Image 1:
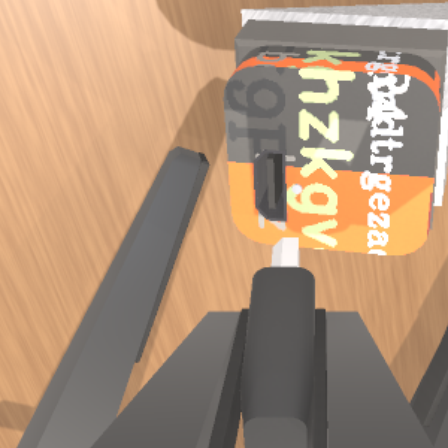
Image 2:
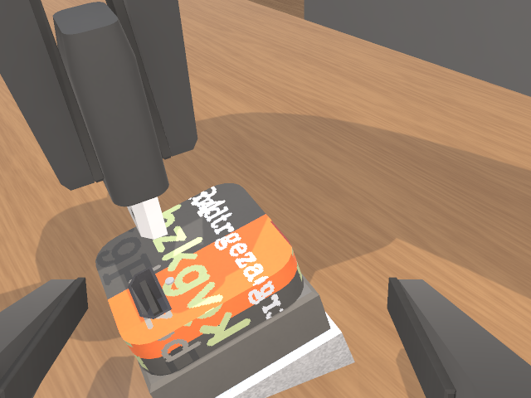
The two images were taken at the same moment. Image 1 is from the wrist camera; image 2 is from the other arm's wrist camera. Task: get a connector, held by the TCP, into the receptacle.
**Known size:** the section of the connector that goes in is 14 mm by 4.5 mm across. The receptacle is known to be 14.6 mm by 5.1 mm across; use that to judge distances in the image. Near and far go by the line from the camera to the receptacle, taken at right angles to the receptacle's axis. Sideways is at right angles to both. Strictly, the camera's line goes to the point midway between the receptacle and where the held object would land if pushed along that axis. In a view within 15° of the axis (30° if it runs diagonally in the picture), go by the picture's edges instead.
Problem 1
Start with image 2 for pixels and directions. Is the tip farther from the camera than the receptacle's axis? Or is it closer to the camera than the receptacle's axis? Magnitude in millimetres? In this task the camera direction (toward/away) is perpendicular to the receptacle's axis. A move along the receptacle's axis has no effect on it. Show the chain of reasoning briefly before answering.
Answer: Image 2: tip at [146, 219], receptacle at [147, 293]
Image 1: tip at [286, 268], receptacle at [270, 186]
Let g be the gap along the axis, d the offset away from image 2's camera, and s the offset to the right in image 2
s ≈ 7.0 mm
In image 2 it looks 12.2 mm out along the axis: 0.77 g + 0.64 d - 0.02 s = 12.2
In image 1 it looks 12.2 mm out along the axis: 0.54 g - 0.77 d - 0.35 s = 12.2
Solving: g = 20.1 mm, d = -4.9 mm
Answer: 4.9 mm closer
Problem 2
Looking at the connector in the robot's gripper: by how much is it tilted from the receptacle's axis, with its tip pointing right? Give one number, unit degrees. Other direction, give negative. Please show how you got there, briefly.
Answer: Tip at [146, 219]
30 mm back along its center line: [101, 73]
If it were straight, that would be at [71, 81]
The difference has a component of 30.2 px right
At about 6.34 px/mm, that's 30.2 / 6.34 = 4.8 mm
Its tail end leans asin(4.8 / 30) = 9° that way, so its tip points left
Answer: -9
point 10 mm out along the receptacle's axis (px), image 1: [258, 213]
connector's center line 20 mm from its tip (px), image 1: [281, 349]
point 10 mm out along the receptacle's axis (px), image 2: [128, 261]
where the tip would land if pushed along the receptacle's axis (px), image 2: [184, 289]
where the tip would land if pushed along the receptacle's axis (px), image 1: [306, 209]
